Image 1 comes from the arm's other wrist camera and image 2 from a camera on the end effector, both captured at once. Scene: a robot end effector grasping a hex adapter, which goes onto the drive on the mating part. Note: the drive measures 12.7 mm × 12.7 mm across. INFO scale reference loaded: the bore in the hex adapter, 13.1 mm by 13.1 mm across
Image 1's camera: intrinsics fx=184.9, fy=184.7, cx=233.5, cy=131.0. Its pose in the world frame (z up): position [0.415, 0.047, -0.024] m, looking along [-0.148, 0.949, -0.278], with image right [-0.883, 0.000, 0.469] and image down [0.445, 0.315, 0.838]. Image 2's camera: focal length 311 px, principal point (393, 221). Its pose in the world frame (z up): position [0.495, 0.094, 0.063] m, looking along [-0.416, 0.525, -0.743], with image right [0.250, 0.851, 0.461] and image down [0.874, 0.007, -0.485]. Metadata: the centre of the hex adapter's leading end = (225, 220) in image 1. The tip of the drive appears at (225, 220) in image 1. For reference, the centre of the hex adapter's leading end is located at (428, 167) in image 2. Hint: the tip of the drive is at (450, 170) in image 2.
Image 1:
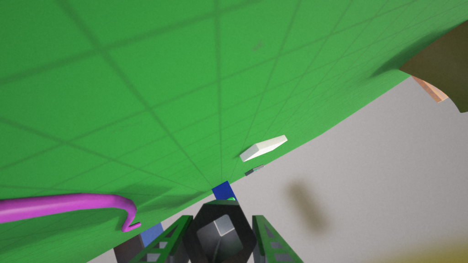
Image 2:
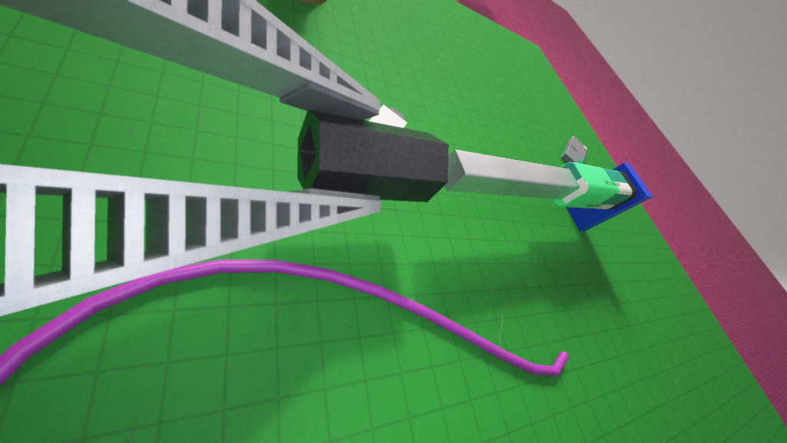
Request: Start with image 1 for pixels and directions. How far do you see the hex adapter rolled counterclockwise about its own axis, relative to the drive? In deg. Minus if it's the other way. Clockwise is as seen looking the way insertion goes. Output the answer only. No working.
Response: 0.0

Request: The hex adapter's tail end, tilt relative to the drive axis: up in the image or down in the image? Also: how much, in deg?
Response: 0.0°

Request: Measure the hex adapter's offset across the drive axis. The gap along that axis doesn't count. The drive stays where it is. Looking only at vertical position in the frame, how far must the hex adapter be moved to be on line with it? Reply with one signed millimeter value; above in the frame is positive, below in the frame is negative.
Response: -1 mm

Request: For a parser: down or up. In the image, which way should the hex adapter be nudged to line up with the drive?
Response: down
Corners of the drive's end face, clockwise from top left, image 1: (212, 216), (229, 206), (238, 225), (221, 235)
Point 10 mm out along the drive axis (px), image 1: (224, 223)
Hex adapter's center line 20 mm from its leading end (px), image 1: (223, 226)
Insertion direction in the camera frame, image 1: [0.00, 0.32, 0.95]
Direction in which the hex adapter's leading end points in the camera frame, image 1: [0.00, 0.32, 0.95]
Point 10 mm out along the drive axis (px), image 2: (431, 168)
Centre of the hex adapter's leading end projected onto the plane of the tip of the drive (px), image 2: (448, 170)
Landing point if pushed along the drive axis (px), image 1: (226, 218)

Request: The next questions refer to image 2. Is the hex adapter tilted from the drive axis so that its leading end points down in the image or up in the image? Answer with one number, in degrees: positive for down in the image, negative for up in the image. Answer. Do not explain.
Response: 0.0
